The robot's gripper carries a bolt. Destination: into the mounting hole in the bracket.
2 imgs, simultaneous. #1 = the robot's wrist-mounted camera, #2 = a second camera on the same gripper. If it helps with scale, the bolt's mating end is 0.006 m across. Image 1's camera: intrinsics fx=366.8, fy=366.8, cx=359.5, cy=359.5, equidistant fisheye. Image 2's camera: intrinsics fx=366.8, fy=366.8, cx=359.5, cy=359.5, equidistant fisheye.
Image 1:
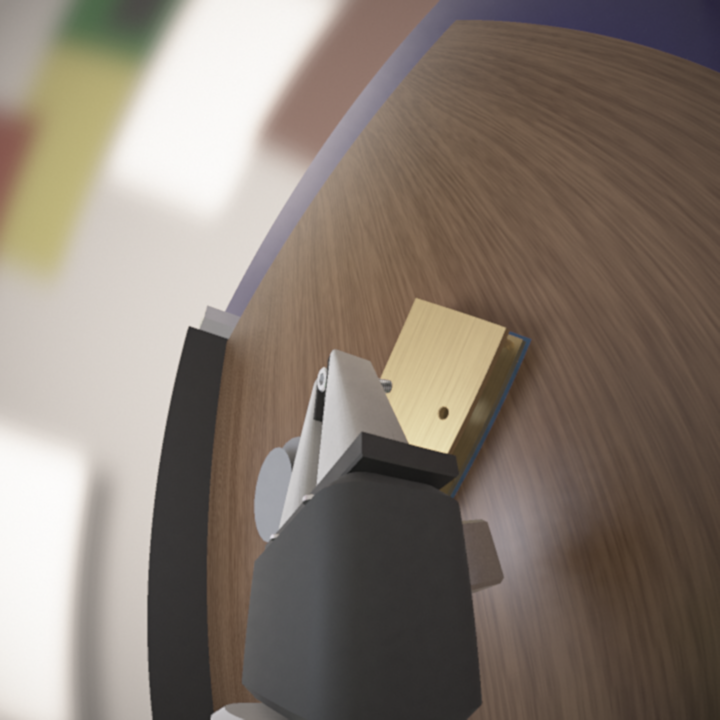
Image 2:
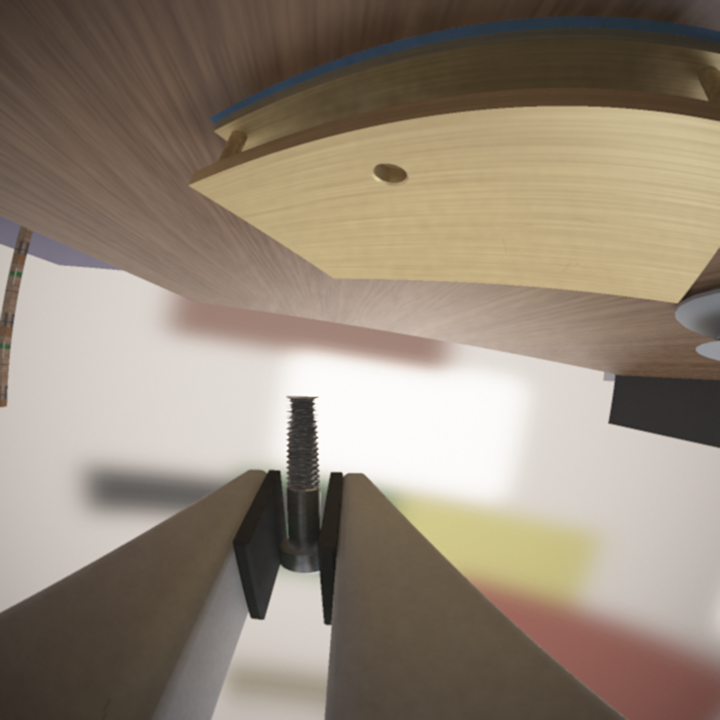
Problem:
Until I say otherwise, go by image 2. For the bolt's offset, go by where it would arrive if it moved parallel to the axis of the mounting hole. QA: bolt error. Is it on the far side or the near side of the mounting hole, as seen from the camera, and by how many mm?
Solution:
Far side, 1.4 mm

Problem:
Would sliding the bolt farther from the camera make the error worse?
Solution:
Yes
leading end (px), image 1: (389, 386)
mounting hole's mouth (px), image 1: (443, 413)
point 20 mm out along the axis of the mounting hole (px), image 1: (417, 406)
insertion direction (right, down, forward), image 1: [0.76, 0.26, 0.59]
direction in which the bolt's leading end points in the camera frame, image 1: [0.87, 0.12, 0.47]
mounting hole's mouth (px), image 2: (389, 174)
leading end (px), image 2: (302, 395)
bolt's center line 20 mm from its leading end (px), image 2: (303, 509)
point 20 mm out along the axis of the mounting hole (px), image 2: (369, 265)
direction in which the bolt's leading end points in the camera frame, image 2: [0.00, -0.99, 0.10]
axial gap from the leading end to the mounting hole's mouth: 44.7 mm
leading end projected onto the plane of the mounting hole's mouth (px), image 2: (357, 171)
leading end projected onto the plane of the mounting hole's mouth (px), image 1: (451, 404)
